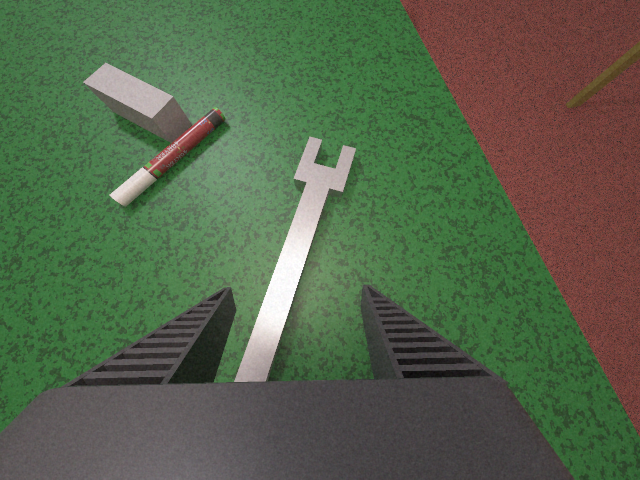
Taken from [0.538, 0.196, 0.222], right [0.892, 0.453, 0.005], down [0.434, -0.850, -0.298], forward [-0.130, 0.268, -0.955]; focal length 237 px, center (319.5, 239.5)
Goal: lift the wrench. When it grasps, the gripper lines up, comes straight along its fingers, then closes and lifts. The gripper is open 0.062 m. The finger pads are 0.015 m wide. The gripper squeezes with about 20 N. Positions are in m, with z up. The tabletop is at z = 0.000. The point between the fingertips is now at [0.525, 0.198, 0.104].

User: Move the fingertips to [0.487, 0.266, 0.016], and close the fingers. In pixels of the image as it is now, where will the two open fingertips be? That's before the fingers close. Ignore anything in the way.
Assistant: [271, 218] and [337, 217]

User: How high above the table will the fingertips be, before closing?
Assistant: 0.016 m

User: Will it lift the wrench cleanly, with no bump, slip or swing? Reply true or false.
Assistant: false

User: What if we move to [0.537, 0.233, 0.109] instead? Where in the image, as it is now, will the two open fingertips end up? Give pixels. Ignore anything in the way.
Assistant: [289, 244] and [413, 242]

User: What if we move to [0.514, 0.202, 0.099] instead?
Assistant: [222, 282] and [343, 280]

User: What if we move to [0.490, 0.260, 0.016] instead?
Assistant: [270, 225] and [337, 224]

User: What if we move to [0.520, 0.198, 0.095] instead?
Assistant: [230, 295] and [348, 292]
